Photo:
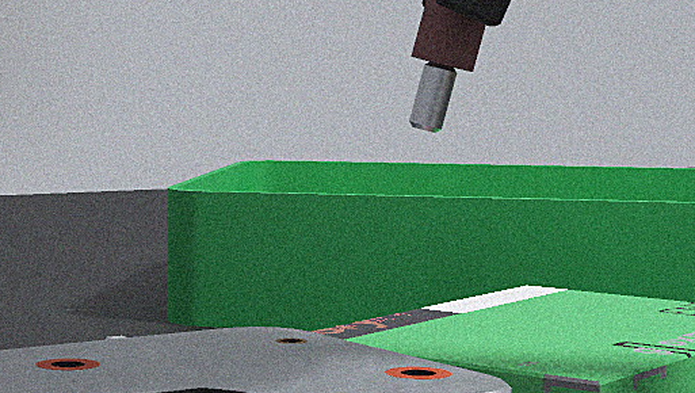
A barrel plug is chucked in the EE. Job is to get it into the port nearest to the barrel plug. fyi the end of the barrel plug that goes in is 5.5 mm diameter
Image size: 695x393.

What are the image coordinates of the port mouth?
(418, 373)
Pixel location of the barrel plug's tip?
(423, 130)
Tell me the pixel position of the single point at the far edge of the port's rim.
(418, 369)
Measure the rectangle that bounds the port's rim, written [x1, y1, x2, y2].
[400, 369, 436, 376]
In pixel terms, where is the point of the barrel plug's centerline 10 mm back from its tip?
(440, 70)
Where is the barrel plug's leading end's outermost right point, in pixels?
(435, 133)
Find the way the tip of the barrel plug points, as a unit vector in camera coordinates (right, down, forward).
[-0.25, 0.96, 0.13]
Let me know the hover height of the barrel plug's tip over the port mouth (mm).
40
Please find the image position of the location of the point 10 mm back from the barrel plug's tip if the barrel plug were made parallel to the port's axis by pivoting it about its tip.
(425, 68)
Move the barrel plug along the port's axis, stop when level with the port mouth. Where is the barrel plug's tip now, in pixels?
(418, 373)
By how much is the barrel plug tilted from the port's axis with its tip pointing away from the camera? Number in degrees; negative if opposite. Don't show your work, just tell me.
-2.5
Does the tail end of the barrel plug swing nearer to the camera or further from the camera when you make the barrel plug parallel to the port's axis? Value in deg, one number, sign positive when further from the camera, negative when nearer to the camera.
-2.5
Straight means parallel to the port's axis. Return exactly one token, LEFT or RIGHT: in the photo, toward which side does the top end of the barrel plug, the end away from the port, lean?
RIGHT
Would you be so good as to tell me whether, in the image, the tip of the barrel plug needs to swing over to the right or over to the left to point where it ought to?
It needs to swing 14.0° over to the right.
